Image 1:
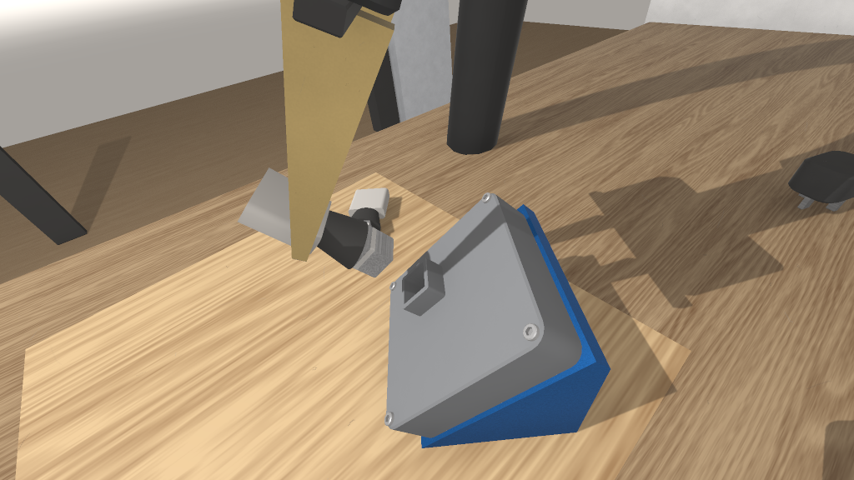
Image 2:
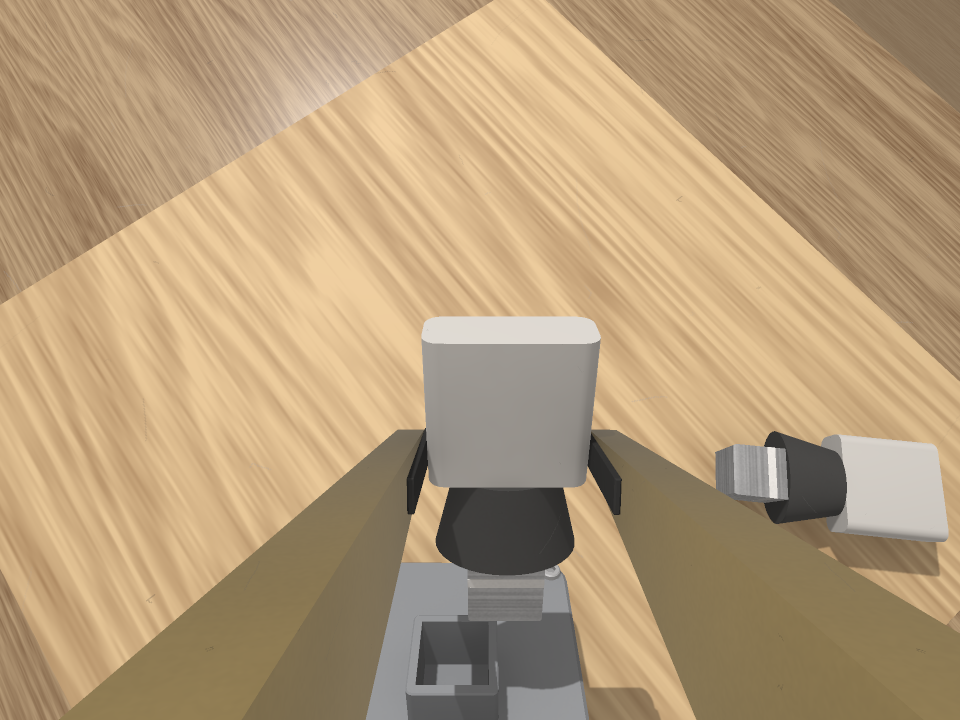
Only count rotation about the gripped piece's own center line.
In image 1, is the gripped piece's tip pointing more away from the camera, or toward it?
Away
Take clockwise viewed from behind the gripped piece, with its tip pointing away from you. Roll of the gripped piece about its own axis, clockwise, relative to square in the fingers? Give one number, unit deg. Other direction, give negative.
0
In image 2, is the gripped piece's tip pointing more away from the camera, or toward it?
Away
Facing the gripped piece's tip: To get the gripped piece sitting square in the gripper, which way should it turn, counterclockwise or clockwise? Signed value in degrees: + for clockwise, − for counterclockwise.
0
